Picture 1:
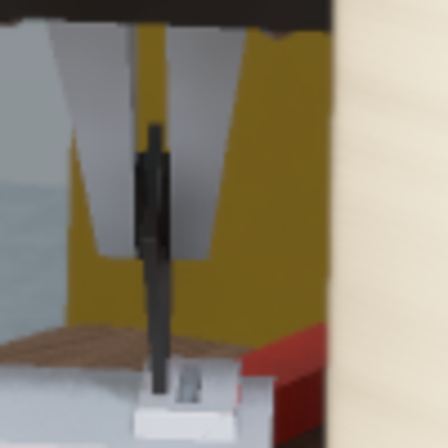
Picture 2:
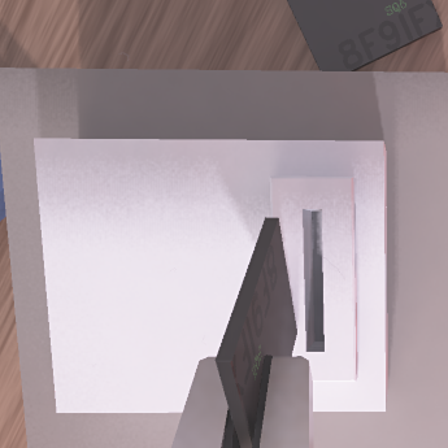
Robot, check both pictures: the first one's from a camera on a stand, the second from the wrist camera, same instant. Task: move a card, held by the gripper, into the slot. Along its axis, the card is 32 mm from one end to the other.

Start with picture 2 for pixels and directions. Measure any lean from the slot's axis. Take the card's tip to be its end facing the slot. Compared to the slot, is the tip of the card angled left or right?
Right.
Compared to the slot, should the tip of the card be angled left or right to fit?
Left.
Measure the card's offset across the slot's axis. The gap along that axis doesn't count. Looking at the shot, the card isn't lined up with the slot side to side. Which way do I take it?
Right
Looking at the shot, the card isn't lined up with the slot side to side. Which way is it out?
Left
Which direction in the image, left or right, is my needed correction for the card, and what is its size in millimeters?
Right, 4.3 mm
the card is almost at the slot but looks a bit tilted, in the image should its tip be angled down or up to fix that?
its tip should be angled down.
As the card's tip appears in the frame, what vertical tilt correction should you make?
Tip tilted down
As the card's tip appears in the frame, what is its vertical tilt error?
Tip tilted up
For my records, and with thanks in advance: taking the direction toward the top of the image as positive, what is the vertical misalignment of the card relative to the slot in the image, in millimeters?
+1.1 mm
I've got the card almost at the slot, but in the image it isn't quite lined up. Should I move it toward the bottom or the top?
bottom
